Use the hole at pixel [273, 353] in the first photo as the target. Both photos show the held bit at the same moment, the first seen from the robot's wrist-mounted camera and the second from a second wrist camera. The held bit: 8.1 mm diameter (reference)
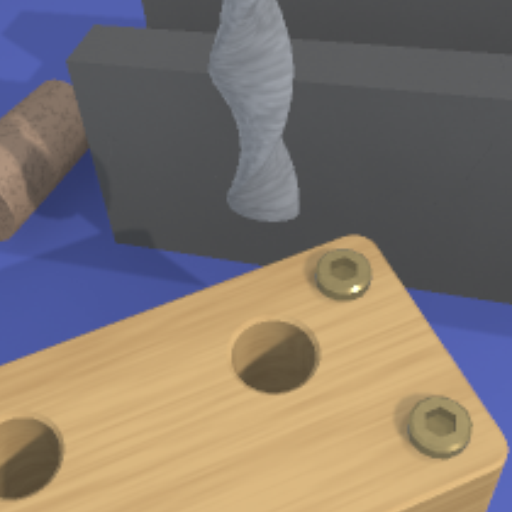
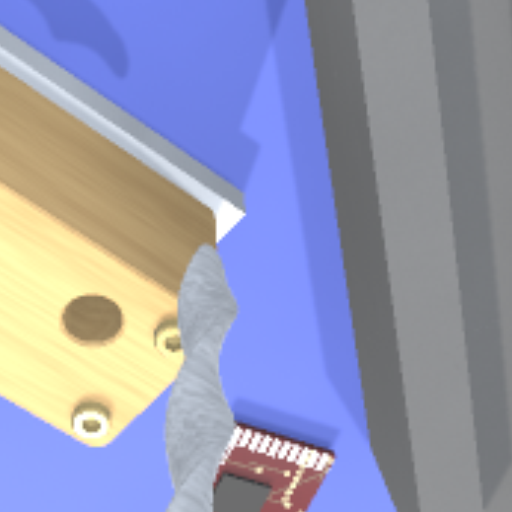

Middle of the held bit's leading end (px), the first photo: (263, 207)
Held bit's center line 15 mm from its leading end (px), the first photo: (255, 118)
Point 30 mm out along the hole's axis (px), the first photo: (265, 149)
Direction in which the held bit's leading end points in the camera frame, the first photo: [0.11, 0.55, 0.83]
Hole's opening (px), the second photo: (92, 321)
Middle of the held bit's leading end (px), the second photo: (210, 267)
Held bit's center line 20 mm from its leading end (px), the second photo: (203, 369)
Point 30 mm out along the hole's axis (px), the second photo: (72, 492)
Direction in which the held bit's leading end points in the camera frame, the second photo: [0.06, -0.43, 0.90]
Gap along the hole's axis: 0.3 mm
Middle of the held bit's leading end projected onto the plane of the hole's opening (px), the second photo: (210, 266)
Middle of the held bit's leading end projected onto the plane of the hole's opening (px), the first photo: (263, 209)

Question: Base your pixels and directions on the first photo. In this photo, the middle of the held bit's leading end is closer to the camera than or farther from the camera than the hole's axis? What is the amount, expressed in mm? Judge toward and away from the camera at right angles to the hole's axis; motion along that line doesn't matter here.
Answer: 19.2 mm farther

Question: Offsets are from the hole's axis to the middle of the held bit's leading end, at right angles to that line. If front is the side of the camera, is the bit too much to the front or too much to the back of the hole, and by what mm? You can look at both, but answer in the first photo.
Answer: Too much to the back, 19.2 mm.

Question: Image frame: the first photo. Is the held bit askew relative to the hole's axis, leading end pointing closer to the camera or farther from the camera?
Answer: Farther

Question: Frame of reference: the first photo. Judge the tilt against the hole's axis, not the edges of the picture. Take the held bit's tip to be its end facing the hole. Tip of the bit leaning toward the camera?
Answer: No

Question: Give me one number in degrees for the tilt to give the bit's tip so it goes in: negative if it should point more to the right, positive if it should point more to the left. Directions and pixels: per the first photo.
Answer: +2°

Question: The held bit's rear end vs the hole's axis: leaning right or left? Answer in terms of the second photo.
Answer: Left

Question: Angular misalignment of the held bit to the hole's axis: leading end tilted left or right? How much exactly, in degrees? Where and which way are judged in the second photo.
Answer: 4 degrees right
